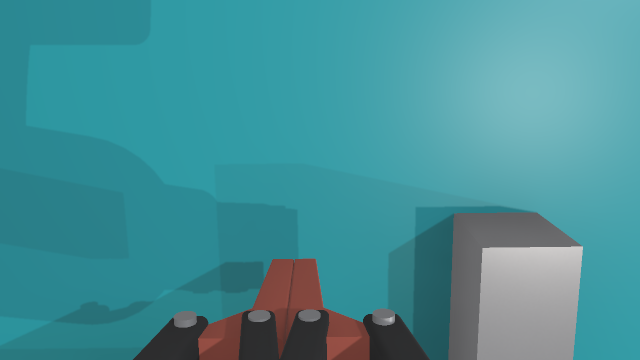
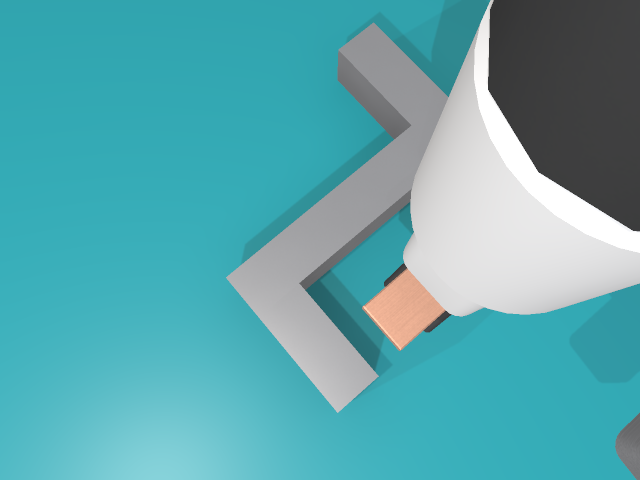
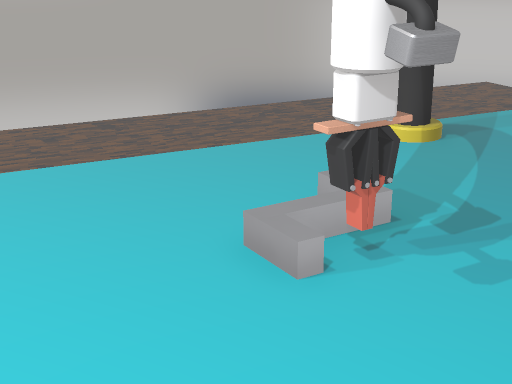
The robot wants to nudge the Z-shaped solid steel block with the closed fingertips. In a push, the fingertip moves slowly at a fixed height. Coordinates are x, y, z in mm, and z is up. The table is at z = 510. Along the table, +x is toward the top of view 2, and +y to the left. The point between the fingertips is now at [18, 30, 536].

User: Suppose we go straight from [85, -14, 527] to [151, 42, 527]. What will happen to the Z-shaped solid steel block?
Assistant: It slides, and turns counterclockwise by about 30° (seen from above).
